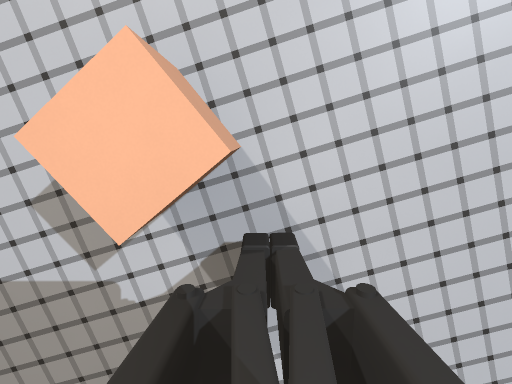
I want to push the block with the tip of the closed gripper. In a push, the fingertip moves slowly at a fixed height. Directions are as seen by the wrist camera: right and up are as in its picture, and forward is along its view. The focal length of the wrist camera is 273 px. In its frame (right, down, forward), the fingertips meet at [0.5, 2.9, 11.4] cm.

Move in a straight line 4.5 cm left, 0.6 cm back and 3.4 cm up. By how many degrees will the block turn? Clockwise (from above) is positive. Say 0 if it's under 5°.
39

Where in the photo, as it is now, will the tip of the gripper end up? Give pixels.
[156, 178]

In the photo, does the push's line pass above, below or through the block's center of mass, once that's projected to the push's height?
Below it

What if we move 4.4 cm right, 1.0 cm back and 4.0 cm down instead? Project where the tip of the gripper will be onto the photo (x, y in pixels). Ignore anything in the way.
[385, 371]

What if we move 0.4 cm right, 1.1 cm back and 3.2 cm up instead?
[281, 183]
